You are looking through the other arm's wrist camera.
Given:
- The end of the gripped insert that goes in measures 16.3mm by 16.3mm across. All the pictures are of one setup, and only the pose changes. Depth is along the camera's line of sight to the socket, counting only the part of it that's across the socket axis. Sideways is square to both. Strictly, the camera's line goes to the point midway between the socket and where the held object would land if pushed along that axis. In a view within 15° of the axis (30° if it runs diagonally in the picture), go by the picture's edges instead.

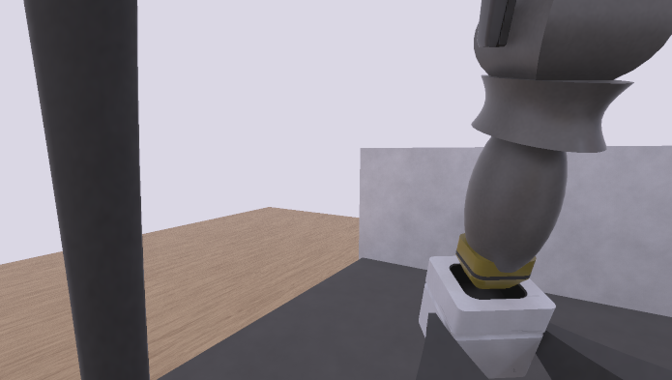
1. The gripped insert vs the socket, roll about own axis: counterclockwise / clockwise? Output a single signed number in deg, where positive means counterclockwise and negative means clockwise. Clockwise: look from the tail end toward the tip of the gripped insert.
0
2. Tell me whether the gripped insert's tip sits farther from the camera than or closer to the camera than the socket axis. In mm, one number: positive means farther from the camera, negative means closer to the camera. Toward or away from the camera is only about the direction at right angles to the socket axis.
0.0
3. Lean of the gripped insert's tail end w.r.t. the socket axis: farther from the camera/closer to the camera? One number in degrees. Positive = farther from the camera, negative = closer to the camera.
0
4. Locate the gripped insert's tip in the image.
(486, 277)
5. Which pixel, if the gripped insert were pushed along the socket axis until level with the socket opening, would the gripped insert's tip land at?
(486, 279)
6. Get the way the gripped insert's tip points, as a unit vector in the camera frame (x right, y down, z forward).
[-0.01, 0.88, 0.48]

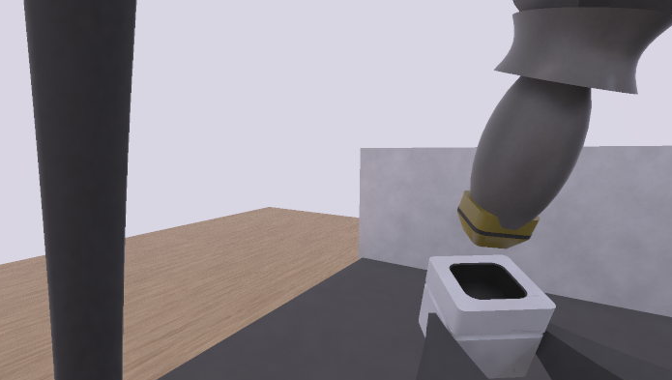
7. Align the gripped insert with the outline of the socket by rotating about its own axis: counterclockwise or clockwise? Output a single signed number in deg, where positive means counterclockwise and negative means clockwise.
1
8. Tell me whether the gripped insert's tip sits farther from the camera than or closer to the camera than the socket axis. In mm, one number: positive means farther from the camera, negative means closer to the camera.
2.7
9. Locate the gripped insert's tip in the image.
(485, 237)
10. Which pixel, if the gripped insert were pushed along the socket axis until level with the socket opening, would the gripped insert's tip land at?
(476, 271)
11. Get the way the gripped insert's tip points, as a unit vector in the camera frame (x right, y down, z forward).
[-0.12, 0.84, 0.52]

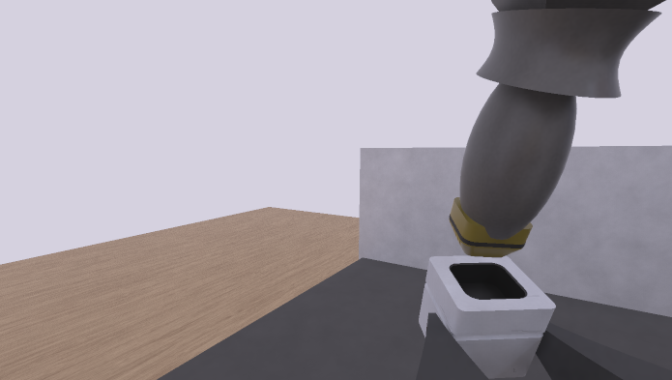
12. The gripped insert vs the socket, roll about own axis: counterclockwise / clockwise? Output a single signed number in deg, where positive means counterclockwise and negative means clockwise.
-5
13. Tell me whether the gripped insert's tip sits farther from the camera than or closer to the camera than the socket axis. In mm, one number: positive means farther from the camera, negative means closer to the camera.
-2.8
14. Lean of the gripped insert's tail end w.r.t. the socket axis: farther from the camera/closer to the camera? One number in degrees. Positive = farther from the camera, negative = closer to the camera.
-3
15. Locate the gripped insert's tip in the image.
(478, 245)
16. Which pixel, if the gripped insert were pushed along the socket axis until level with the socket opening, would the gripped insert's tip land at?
(469, 280)
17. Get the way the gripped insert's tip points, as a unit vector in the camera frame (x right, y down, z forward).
[-0.05, 0.84, 0.55]

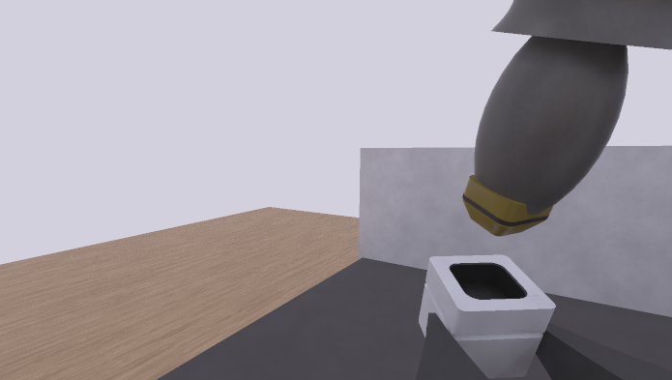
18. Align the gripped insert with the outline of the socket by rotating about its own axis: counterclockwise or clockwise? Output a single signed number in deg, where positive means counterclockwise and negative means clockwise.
-20
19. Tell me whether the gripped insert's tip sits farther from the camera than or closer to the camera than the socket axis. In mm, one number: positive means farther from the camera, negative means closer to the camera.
-2.5
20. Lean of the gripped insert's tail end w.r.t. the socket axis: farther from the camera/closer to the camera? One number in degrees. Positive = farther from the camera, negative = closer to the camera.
-3
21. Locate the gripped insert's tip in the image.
(496, 223)
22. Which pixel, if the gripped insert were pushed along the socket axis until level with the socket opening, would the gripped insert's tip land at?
(479, 282)
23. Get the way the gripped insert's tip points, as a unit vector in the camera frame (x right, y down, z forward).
[-0.08, 0.82, 0.57]

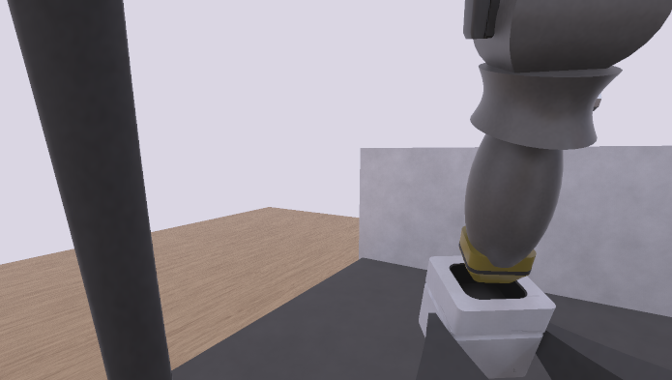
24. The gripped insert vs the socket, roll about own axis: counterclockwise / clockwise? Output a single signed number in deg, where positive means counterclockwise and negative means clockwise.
-11
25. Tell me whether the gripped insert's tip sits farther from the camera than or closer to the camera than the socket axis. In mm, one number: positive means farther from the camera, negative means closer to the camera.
-0.1
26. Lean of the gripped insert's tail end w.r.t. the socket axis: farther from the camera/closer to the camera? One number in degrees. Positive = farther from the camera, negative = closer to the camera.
-5
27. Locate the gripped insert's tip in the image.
(488, 271)
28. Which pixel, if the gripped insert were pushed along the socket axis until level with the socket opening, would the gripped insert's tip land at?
(486, 279)
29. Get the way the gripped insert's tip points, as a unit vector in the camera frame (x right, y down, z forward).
[0.06, 0.85, 0.53]

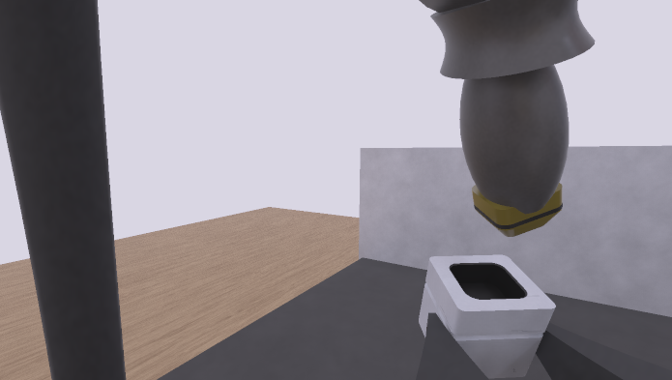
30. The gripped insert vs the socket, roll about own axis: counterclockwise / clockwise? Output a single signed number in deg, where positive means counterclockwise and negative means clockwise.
3
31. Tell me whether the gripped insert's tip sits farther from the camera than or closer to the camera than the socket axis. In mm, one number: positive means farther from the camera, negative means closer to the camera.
2.3
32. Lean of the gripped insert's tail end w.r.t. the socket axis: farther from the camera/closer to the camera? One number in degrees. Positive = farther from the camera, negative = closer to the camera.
-14
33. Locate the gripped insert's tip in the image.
(516, 222)
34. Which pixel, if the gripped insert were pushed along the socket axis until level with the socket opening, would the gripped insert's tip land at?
(498, 279)
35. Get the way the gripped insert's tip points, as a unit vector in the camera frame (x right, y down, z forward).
[0.35, 0.79, 0.50]

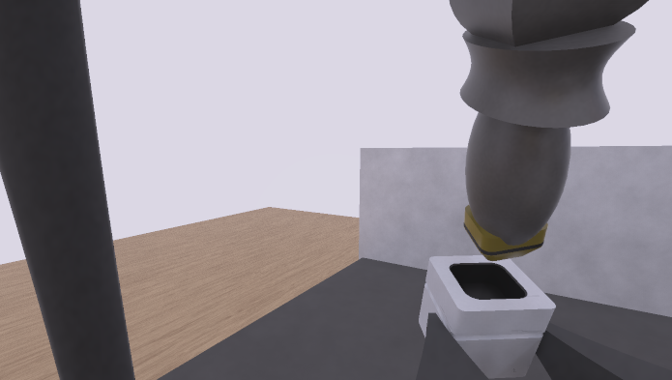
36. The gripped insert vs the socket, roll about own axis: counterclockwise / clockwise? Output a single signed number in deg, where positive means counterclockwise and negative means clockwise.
-1
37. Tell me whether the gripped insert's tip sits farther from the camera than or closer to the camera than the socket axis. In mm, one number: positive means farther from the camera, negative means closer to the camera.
2.0
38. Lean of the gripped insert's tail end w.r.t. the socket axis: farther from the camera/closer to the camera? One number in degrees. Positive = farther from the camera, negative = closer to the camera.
-14
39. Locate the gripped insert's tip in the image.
(498, 246)
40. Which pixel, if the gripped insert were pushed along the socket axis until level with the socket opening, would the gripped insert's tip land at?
(489, 277)
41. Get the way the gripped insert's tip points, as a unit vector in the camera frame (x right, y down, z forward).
[0.19, 0.77, 0.61]
